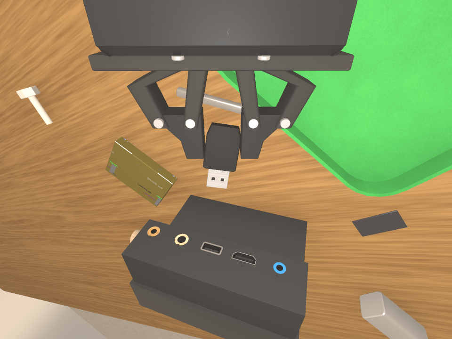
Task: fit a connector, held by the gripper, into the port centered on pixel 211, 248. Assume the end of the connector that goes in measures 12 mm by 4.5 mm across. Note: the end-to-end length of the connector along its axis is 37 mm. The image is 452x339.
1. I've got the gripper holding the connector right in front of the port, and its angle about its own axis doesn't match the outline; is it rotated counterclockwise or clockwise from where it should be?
It's rotated 19° counterclockwise from where it should be.
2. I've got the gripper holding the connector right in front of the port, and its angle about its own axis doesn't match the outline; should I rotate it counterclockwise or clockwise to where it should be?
Rotate it 19° clockwise.
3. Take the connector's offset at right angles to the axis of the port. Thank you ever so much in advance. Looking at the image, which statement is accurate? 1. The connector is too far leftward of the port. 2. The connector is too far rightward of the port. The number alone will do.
2
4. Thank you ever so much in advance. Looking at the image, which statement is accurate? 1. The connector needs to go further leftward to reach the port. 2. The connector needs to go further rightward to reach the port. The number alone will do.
1
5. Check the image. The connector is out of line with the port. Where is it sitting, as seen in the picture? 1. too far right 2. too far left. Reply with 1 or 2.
1
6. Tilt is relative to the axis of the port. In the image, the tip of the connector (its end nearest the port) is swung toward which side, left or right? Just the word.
left
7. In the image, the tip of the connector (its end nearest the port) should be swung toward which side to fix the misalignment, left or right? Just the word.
right
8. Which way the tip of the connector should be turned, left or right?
It should be turned to the right.
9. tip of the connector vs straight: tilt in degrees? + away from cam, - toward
-10°
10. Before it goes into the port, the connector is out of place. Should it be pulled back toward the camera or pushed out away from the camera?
Pulled back
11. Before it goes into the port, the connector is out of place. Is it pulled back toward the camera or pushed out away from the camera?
Pushed out
